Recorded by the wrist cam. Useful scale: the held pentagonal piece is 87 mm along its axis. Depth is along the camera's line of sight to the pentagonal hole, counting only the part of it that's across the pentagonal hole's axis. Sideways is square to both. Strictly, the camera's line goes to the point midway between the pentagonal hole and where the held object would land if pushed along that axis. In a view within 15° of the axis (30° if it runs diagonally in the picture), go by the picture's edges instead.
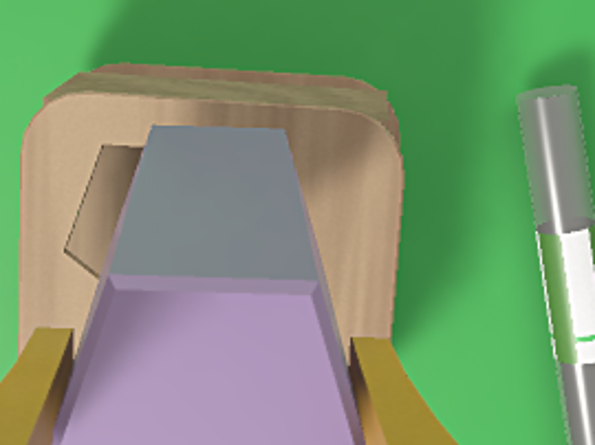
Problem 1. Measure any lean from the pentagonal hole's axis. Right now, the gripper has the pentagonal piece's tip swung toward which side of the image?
Left

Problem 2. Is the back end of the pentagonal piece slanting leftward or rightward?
It slants rightward.

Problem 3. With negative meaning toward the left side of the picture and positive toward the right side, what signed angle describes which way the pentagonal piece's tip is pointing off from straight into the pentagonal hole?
-5°

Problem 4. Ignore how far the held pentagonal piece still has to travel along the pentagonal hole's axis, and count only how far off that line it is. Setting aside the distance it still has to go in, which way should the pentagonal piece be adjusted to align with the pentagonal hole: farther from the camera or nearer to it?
Farther

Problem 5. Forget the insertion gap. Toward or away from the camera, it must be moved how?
Away from the camera

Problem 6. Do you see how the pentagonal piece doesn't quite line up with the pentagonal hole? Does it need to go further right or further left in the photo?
It needs to go further left.

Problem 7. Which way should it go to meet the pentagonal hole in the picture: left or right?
Left

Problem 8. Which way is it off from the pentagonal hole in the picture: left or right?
Right

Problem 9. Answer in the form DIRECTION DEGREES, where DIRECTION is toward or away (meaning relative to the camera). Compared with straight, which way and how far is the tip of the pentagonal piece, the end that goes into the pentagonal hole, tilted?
away 3
